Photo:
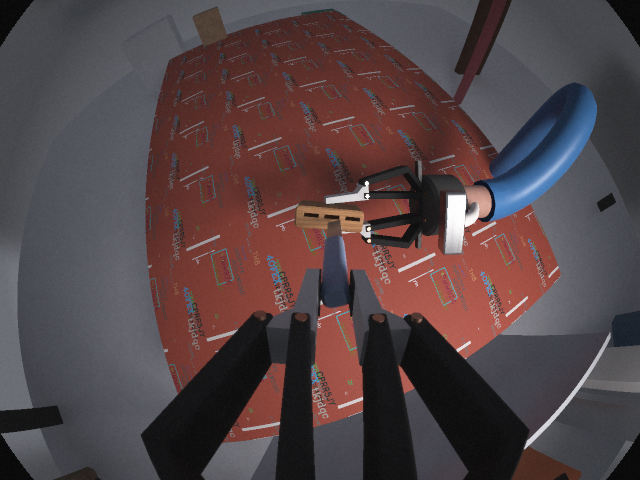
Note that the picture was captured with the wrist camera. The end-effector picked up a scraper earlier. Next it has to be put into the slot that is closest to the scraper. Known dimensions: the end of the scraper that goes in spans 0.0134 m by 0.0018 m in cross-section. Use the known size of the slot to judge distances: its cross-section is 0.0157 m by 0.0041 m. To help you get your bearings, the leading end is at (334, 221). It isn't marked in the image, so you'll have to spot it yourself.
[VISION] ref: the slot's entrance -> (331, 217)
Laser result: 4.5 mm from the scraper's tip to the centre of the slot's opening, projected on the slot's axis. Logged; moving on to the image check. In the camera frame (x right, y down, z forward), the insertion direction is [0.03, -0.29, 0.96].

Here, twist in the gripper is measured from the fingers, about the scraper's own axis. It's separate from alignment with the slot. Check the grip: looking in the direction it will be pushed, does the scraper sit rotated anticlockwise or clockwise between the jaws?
It sits rotated anticlockwise between the jaws.

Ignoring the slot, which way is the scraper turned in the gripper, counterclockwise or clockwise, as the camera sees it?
It's turned counterclockwise in the gripper.

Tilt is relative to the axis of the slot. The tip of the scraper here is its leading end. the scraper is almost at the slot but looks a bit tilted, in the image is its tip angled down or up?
its tip is angled up.

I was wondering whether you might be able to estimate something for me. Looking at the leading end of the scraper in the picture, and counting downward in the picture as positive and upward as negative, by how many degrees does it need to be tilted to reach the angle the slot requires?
+4°

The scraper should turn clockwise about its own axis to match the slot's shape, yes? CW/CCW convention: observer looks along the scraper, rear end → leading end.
yes

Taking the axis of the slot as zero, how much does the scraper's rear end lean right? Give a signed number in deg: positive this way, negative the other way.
-1

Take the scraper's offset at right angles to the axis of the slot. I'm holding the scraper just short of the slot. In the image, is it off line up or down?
down
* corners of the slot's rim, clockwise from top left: (324, 214), (339, 215), (339, 219), (324, 218)
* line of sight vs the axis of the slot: 11 degrees
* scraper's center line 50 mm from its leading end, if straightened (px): (335, 234)
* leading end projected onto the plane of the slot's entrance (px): (333, 220)
